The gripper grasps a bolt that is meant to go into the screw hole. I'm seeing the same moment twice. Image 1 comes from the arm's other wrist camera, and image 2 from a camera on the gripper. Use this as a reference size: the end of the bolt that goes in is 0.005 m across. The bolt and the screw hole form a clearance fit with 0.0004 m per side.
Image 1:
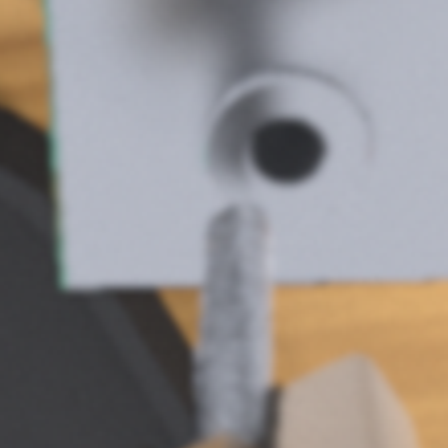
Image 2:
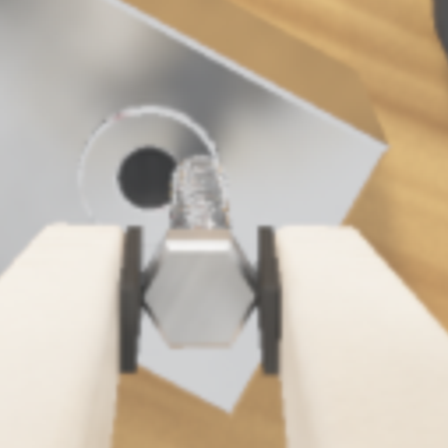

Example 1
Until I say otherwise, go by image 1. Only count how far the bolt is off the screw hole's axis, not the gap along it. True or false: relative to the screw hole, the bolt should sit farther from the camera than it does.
False

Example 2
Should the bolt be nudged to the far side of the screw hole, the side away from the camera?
No

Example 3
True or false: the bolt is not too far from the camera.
False

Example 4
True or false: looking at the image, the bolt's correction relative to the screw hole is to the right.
True

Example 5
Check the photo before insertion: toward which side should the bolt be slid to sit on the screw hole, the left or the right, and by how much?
The right, 3.3 mm
